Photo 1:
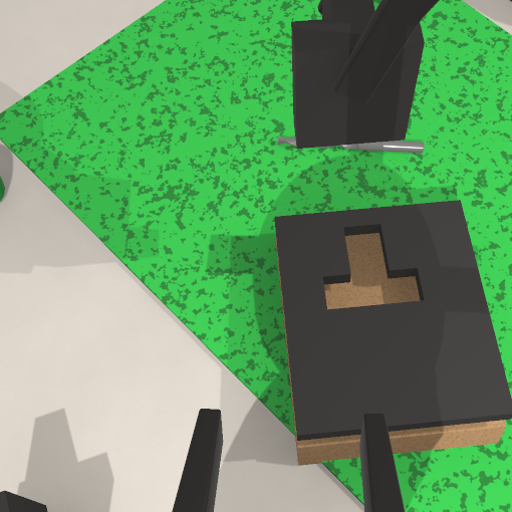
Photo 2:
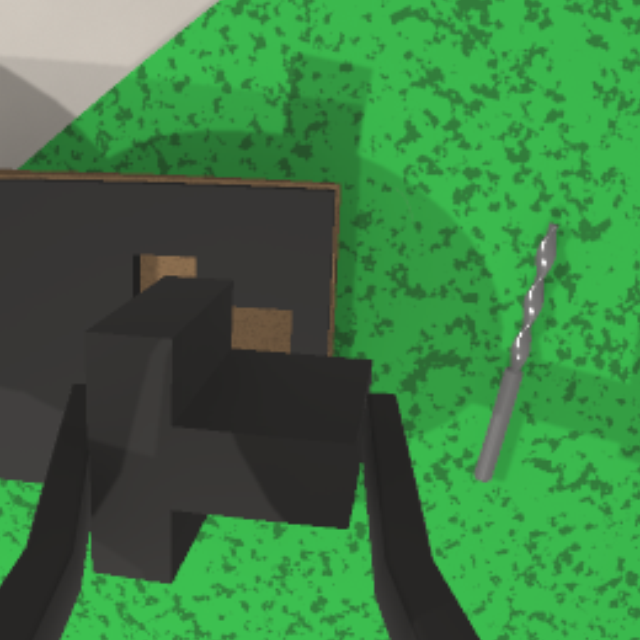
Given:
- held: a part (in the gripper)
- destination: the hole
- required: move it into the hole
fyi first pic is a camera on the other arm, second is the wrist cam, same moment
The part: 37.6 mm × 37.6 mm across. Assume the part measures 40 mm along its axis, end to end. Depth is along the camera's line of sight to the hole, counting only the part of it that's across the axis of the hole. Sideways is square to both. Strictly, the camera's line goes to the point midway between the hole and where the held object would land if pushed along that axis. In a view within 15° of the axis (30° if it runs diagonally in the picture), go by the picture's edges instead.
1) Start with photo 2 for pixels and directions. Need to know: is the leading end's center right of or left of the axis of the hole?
right
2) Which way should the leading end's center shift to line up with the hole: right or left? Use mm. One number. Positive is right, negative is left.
-15.2
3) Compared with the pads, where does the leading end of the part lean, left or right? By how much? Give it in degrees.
right, 11 degrees
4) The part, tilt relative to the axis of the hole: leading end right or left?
right
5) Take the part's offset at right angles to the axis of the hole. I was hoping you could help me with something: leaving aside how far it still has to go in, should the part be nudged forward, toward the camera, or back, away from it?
back
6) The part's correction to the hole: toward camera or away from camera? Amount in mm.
Away from camera, 20.6 mm.
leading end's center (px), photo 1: (344, 102)
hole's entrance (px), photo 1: (368, 264)
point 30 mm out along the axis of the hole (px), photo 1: (375, 222)
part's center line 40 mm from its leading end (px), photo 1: (351, 2)
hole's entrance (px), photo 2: (210, 337)
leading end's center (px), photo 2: (265, 385)
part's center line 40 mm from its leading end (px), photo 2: (216, 473)
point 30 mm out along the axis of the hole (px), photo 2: (186, 370)
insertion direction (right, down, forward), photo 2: [0.15, -0.24, 0.96]
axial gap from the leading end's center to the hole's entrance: 70.6 mm
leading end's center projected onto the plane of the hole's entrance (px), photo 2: (300, 299)
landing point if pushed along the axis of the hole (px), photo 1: (336, 224)
